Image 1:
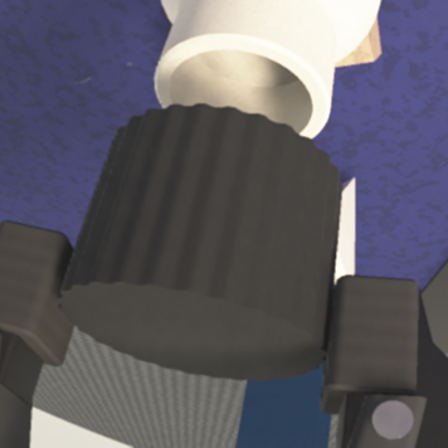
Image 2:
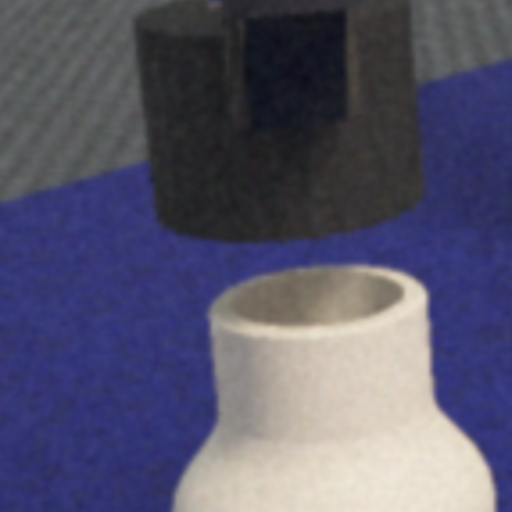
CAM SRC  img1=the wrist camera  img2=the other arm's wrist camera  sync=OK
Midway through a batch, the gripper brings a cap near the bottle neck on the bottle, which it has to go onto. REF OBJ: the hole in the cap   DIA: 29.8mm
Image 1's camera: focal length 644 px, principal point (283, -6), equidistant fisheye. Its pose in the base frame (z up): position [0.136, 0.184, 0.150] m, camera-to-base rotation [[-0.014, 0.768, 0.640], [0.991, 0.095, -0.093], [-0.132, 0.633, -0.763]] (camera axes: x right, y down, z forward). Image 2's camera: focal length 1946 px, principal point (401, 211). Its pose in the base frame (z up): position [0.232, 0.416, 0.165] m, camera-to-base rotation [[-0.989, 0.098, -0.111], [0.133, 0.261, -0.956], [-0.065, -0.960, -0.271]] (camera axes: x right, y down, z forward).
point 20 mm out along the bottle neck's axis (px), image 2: (305, 152)
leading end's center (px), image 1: (224, 179)
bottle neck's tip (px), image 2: (317, 297)
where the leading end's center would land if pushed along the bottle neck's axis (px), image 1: (240, 112)
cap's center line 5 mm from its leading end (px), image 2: (286, 166)
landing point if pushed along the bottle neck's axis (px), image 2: (298, 299)
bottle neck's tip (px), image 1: (240, 101)
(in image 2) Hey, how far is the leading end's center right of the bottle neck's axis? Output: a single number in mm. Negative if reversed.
-2.6
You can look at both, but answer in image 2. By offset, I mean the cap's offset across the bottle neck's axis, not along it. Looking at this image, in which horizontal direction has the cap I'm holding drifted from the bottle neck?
To the left.
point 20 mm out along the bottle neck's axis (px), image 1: (215, 206)
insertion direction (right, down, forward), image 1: [0.13, -0.63, 0.76]
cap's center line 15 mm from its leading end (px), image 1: (205, 267)
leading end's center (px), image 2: (290, 202)
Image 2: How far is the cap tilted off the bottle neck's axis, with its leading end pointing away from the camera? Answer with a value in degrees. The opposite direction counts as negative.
1
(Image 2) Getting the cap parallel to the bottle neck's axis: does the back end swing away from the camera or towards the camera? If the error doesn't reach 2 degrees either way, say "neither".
neither
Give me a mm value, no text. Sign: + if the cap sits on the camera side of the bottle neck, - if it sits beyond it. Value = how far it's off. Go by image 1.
-2.5
